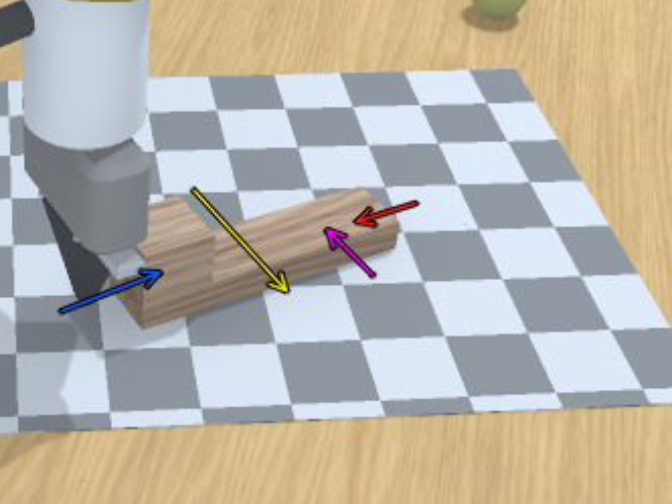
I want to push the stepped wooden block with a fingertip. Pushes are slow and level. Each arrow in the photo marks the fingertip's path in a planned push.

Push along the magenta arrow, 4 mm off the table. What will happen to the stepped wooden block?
It slides, and turns counterclockwise by about 20° (seen from above).
